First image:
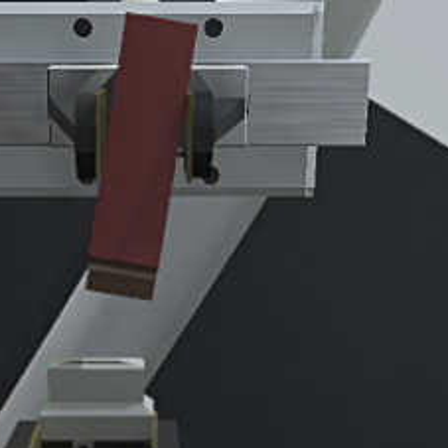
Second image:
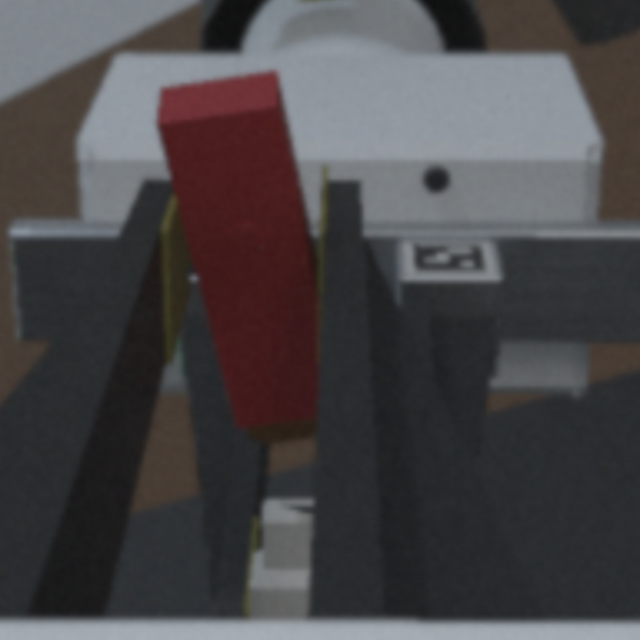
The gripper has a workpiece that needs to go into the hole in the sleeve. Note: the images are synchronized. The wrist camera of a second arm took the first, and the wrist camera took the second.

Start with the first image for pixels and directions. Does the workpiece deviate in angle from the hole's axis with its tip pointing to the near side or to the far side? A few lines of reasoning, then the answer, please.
If it were straight, the workpiece would be seen about 77° from end-on
It's seen about 93° from end-on
Its tail end leans 93 - 77 = 16° to the far side, so its tip points to the near side
Answer: Near side

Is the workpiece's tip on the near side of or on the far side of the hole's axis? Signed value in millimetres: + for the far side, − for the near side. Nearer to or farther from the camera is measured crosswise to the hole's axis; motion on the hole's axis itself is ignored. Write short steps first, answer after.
The first image: tip at (118, 295), hole at (96, 362)
The second image: tip at (298, 436), hole at (333, 509)
Let g be the gap along the axis, d the offset away from the first image's camera, and s the offset to the right in the first image
s ≈ 4.0 mm
In the first image it looks 11.2 mm out along the axis: 0.96 g + 0.28 d = 11.2
In the second image it looks 8.2 mm out along the axis: 0.89 g - 0.46 d - 0.02 s = 8.2
Solving: g = 10.8 mm, d = 2.9 mm
Answer: 2.9

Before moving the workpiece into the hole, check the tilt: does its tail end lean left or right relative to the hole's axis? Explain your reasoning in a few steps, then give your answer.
Tip at (118, 295)
30 mm back along its center line: (147, 116)
If it were straight, that would be at (116, 109)
The difference has a component of 32.2 px right
At about 6.14 px/mm, that's 32.2 / 6.14 = 5.2 mm
Its tail end leans asin(5.2 / 30) = 10° that way, so its tip points left
Answer: Right
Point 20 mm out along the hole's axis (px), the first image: (93, 244)
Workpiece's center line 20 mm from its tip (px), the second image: (265, 297)
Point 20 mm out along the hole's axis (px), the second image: (333, 350)
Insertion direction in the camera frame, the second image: [0.00, 0.94, 0.35]
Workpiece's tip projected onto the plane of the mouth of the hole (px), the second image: (299, 521)
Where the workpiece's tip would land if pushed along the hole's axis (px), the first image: (119, 357)
